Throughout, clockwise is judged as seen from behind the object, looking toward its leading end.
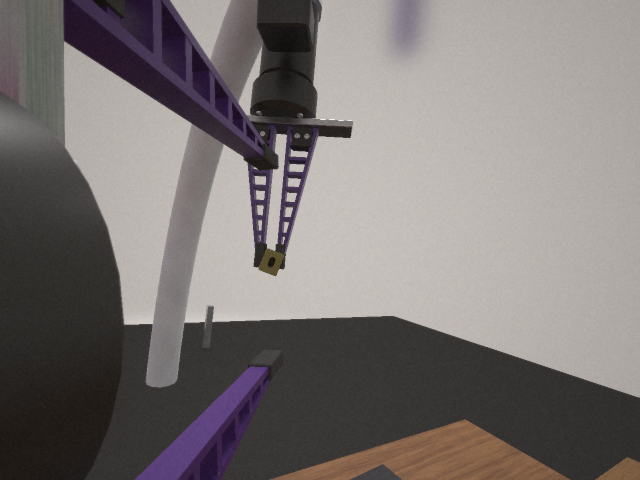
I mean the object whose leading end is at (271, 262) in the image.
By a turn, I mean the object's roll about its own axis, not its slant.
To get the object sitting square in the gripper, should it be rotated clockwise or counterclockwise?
Clockwise
